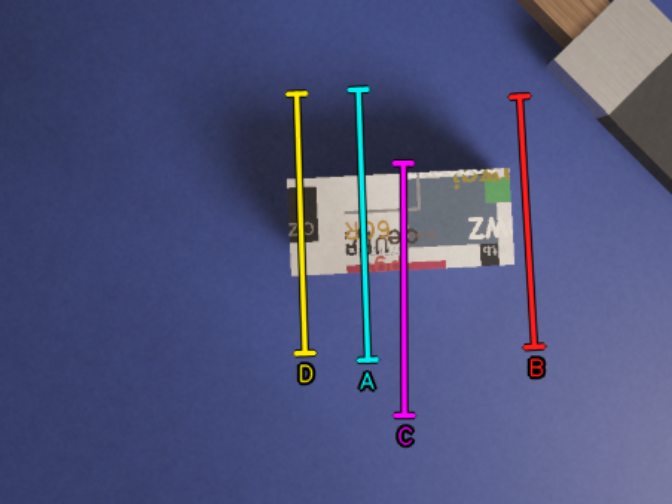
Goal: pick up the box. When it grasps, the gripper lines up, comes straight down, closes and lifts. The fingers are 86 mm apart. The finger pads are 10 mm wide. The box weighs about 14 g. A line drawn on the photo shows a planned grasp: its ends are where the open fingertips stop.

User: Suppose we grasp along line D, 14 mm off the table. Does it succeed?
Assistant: Yes.
